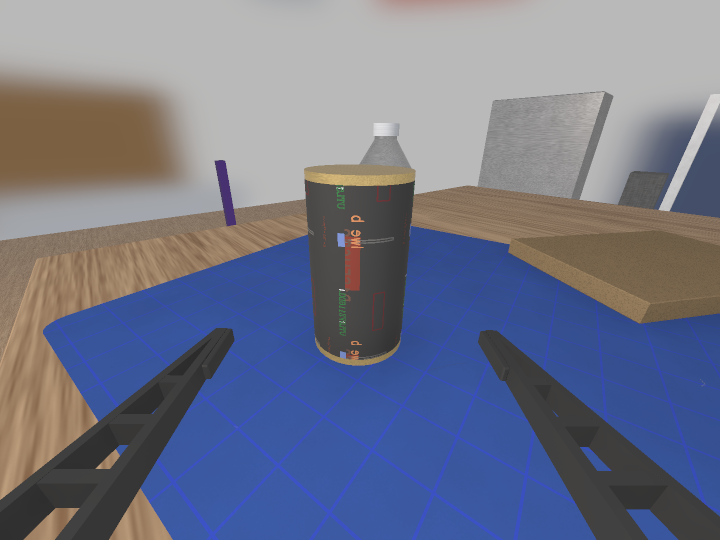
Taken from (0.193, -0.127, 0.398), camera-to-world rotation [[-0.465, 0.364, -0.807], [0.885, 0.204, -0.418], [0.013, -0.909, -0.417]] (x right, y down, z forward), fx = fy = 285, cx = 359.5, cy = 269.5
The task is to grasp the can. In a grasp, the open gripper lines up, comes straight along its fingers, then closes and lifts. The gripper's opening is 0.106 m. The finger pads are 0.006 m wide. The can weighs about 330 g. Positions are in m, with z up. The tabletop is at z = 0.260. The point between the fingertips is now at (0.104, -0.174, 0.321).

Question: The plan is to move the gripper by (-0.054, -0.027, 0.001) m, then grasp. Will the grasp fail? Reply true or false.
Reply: true

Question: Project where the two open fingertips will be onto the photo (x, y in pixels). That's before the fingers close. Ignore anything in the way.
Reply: (275, 272) and (445, 273)

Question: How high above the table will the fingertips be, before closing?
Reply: 0.062 m
